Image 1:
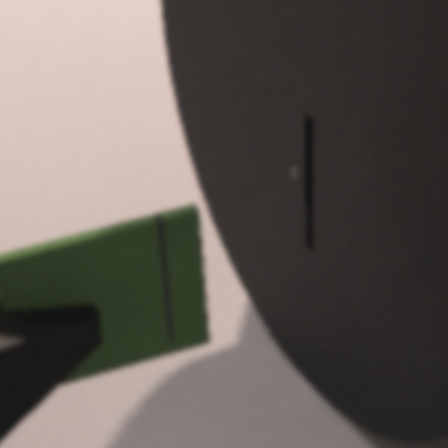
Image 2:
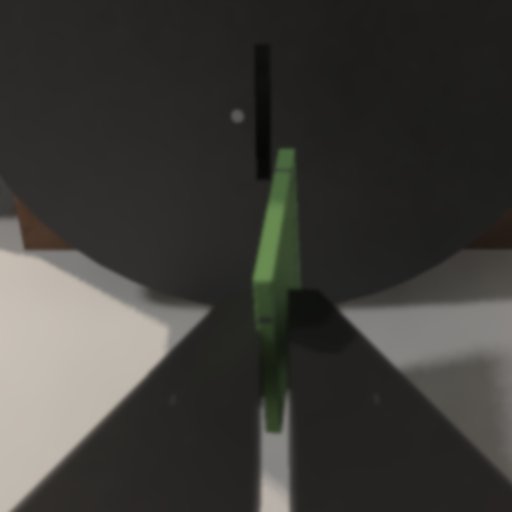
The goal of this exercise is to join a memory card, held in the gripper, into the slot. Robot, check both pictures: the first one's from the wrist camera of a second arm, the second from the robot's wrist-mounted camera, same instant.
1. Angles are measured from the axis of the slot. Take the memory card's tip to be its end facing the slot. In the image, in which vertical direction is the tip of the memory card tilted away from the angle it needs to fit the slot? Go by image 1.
Down

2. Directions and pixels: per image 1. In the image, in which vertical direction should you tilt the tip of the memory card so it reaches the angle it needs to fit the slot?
Up

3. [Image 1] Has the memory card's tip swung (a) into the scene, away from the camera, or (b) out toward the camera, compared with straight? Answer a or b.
b

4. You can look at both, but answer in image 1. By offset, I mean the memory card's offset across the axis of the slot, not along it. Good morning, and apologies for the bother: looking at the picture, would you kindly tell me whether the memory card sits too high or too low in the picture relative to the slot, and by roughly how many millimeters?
Too low, by 8 mm

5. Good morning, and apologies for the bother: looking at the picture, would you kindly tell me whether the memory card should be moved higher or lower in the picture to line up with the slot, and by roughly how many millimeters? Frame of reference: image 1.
Higher, by 8 mm

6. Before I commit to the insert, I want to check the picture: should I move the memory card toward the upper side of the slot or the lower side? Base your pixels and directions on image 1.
Move it toward the upper side in the picture.

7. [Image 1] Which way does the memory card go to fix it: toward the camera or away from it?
Toward the camera, 1 mm.
